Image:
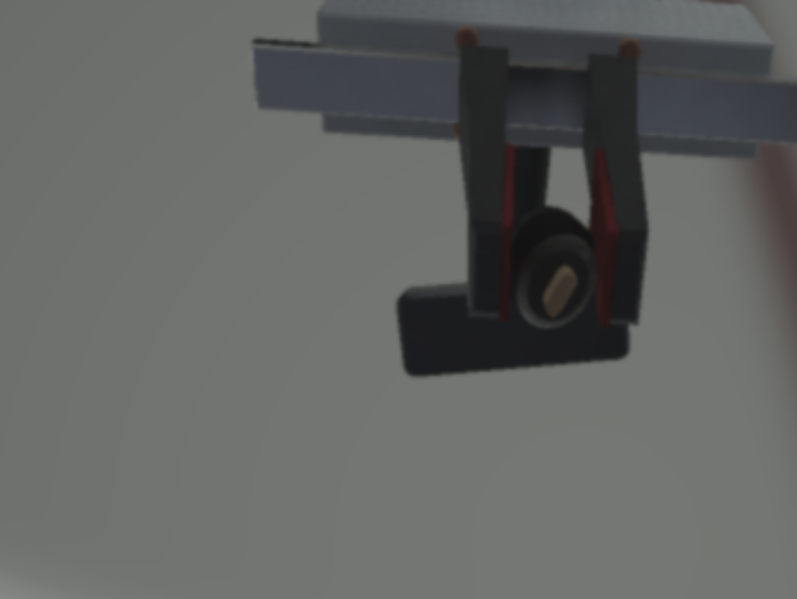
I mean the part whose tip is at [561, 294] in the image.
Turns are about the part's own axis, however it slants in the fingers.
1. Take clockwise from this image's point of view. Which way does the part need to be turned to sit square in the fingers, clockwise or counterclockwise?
Counterclockwise
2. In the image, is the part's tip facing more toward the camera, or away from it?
Toward
